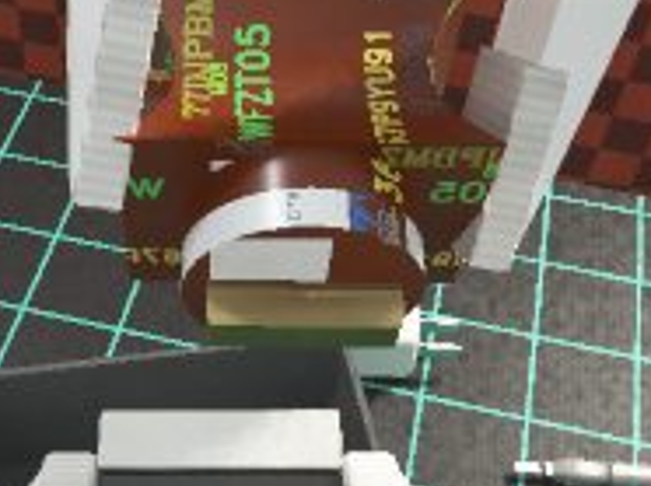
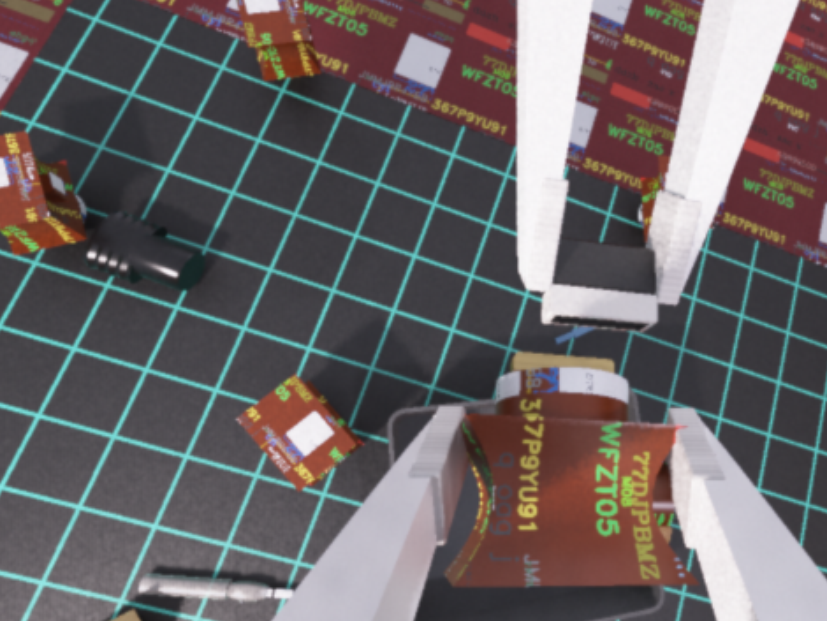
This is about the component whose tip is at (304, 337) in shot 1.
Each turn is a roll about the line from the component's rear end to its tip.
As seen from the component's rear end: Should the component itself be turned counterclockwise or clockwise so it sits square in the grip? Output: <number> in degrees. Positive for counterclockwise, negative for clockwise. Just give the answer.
15
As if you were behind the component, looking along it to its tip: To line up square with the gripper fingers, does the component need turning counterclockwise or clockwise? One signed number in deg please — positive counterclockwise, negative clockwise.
15
